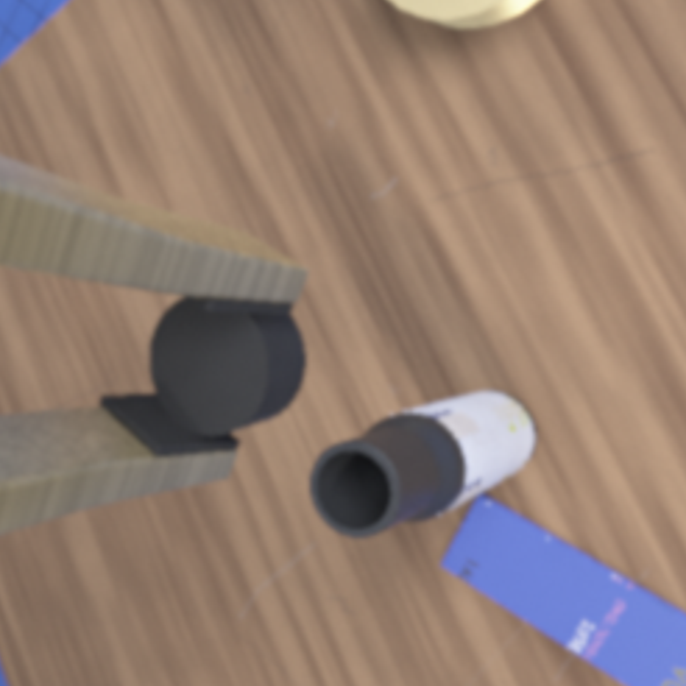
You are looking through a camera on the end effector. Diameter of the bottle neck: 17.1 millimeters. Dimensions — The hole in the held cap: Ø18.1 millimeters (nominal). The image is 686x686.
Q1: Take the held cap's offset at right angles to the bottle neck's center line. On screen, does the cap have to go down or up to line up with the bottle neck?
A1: Down
